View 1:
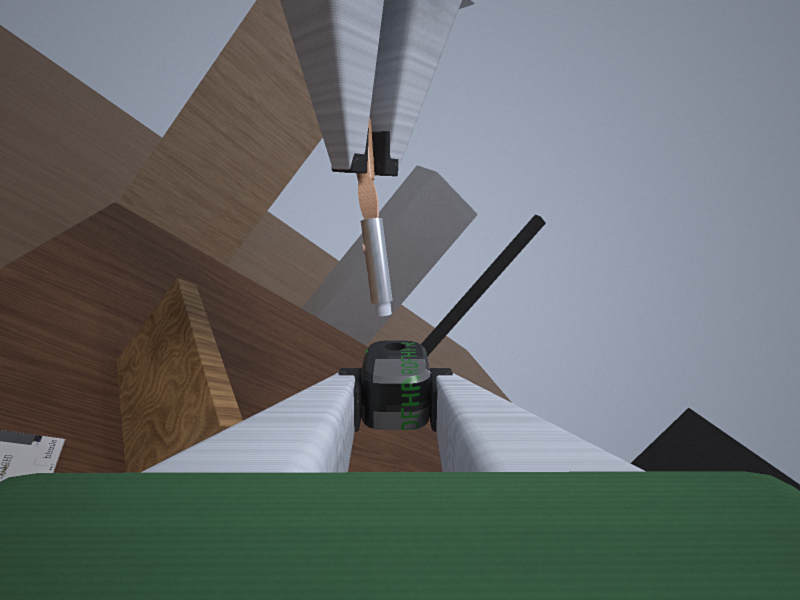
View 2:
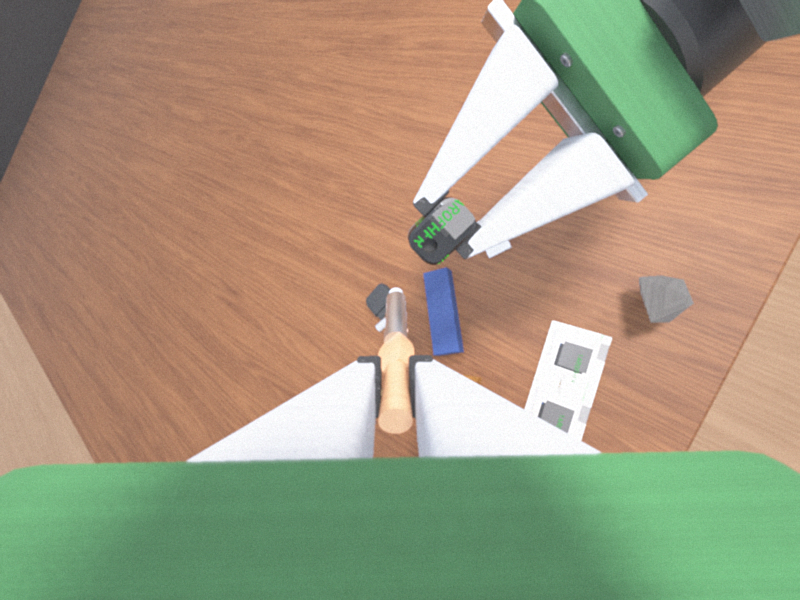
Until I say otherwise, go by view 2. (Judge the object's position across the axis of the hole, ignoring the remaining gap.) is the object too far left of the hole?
yes
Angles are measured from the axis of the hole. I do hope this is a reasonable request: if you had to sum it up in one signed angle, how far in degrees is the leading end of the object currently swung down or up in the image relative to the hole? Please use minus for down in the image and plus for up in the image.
+11°
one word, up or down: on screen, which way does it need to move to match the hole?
up
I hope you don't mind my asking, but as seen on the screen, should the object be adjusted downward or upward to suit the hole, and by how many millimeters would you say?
Upward, 22.1 mm
